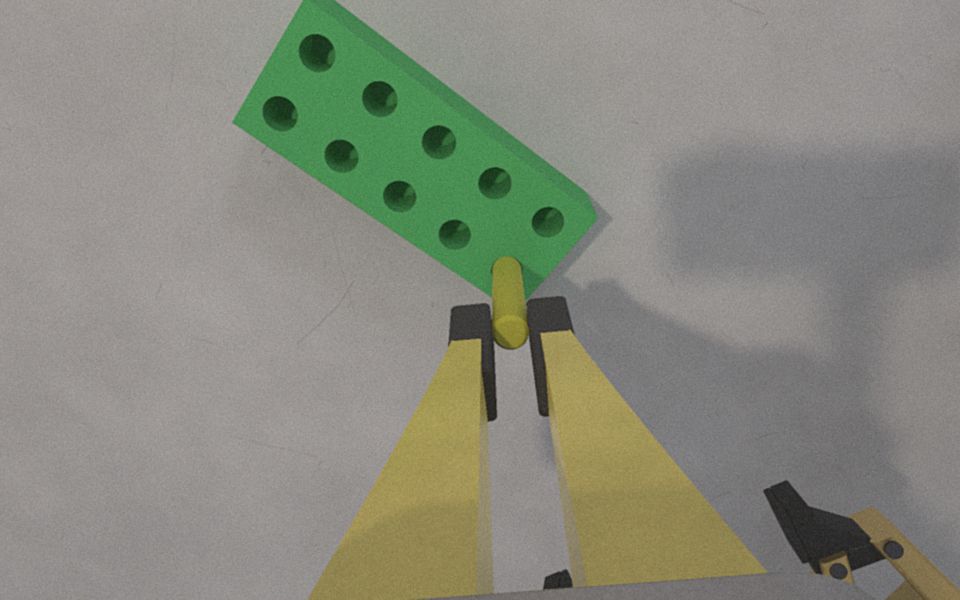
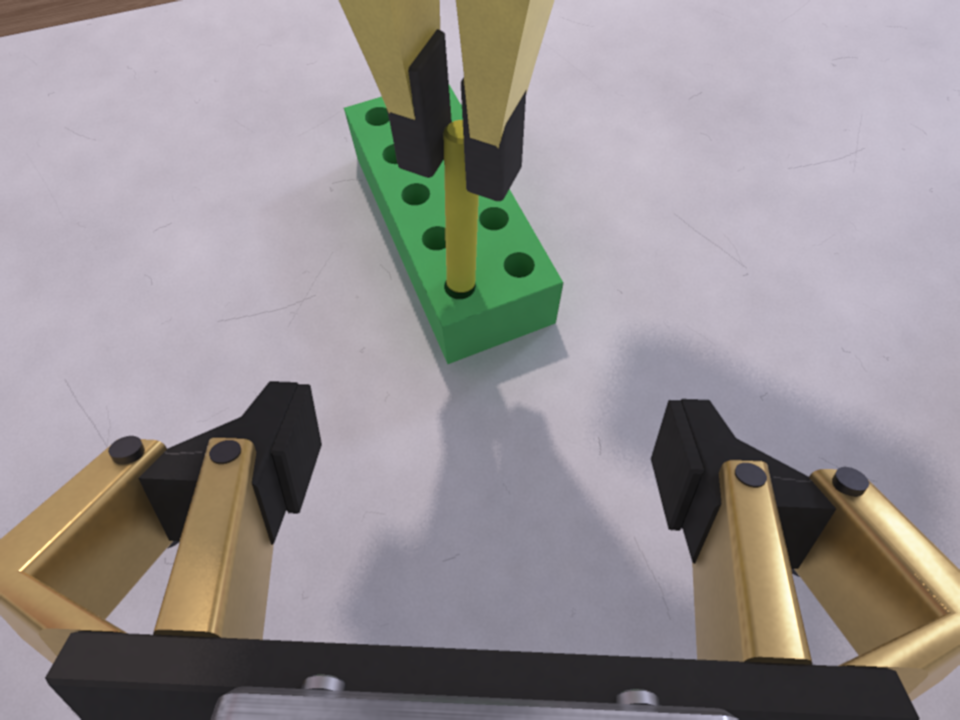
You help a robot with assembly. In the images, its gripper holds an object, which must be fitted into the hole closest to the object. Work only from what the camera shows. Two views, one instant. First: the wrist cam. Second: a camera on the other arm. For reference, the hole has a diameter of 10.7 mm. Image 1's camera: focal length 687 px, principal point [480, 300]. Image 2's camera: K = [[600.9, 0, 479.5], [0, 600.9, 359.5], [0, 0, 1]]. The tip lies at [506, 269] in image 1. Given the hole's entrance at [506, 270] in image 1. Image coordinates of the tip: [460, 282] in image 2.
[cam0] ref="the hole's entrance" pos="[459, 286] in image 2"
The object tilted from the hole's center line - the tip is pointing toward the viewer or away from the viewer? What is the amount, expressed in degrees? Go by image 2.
toward, 7 degrees

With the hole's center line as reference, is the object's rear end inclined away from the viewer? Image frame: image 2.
yes

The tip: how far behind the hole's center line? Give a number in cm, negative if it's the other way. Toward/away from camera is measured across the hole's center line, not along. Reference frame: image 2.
0.08

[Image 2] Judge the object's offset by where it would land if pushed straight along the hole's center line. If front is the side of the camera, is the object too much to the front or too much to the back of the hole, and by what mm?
Too much to the back, 0.8 mm.

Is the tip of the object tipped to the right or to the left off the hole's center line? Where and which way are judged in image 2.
left

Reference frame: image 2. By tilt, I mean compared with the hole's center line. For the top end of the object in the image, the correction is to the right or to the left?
left
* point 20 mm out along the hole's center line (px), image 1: [509, 297]
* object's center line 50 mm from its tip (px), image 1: [509, 321]
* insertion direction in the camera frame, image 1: [0.00, -0.45, 0.89]
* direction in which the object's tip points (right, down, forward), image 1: [0.02, -0.32, 0.95]
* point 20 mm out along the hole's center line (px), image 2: [456, 249]
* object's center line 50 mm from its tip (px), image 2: [462, 158]
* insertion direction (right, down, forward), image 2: [0.02, 0.44, 0.90]
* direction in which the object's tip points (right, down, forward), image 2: [-0.03, 0.56, 0.83]
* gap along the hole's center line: 0.07 cm
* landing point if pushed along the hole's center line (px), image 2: [461, 284]
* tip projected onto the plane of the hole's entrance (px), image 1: [506, 268]
